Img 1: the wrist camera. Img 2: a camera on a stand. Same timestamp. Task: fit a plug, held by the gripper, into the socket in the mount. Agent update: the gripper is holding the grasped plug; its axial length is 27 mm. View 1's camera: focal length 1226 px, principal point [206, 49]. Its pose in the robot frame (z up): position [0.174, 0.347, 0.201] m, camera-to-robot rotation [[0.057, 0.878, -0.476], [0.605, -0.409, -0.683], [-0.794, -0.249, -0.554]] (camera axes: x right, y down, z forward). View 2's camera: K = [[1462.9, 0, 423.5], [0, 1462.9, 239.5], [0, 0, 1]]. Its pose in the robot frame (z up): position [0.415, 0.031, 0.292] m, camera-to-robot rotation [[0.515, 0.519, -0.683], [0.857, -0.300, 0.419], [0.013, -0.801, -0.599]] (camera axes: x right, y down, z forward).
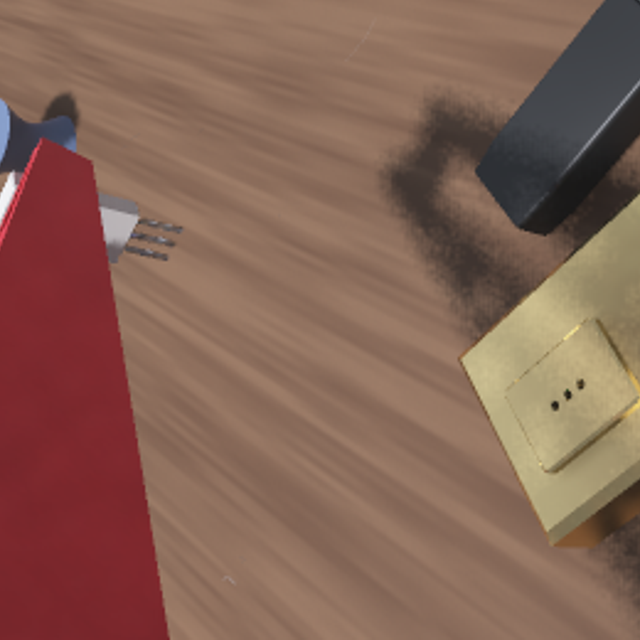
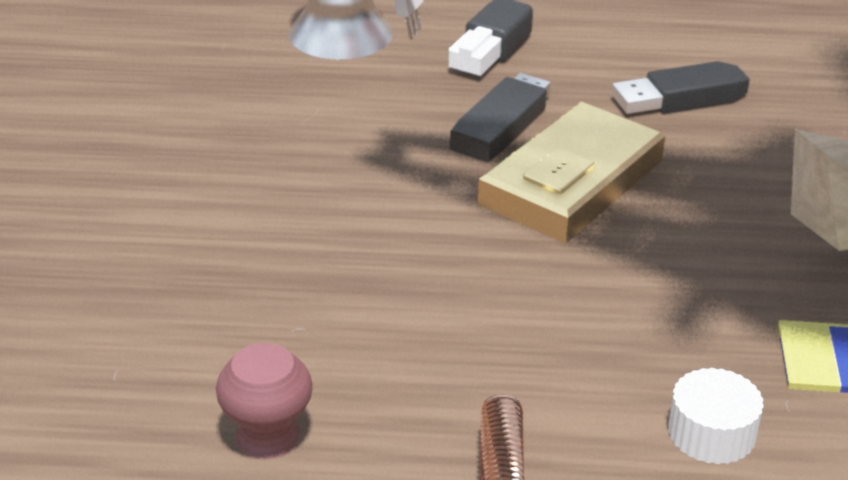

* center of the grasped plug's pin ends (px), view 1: [174, 244]
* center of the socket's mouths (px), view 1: [567, 395]
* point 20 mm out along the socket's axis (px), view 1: [466, 380]
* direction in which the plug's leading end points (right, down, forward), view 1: [0.88, 0.27, 0.40]
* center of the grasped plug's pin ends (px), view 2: [415, 34]
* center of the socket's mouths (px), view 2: [559, 167]
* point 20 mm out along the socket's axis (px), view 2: [564, 107]
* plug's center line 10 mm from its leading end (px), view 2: [409, 1]
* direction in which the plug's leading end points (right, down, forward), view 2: [0.16, 0.80, 0.58]
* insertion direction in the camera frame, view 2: [-0.01, 0.80, 0.60]
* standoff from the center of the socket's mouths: 40.0 mm
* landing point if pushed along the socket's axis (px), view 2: [414, 157]
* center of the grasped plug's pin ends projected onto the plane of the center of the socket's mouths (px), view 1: [372, 283]
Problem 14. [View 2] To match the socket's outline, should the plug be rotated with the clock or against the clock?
with
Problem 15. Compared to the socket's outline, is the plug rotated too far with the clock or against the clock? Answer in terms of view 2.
against
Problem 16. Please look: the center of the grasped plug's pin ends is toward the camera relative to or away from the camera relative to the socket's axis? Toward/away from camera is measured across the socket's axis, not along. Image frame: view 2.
away
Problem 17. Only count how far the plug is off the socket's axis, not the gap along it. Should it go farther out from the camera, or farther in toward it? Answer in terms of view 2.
Farther in toward the camera, 1.9 mm.
